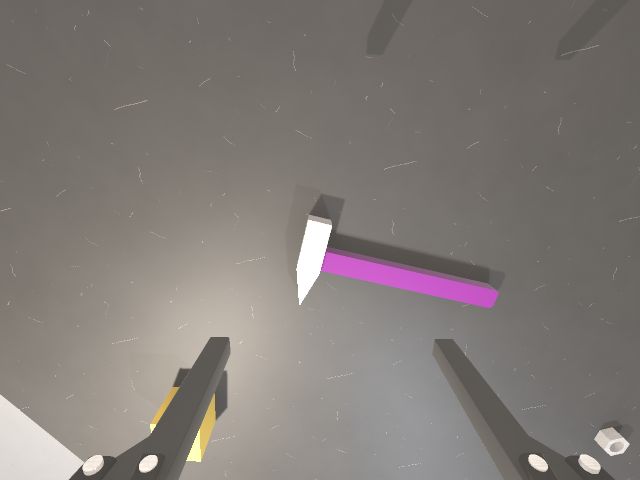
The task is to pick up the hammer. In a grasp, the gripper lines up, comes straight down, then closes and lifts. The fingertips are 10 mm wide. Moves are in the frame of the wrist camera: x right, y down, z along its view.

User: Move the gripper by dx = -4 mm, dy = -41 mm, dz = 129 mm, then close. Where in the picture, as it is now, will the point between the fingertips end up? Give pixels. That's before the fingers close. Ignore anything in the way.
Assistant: (322, 252)

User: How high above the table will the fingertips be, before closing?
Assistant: 12 mm

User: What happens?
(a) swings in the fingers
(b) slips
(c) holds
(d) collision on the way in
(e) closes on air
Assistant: c

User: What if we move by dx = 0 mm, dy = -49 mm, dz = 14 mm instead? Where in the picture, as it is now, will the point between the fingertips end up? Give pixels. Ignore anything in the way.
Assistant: (331, 245)

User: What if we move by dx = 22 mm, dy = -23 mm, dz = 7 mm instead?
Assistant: (374, 296)

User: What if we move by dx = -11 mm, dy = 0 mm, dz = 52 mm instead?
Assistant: (311, 318)

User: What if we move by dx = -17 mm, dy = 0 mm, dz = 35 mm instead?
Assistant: (302, 325)
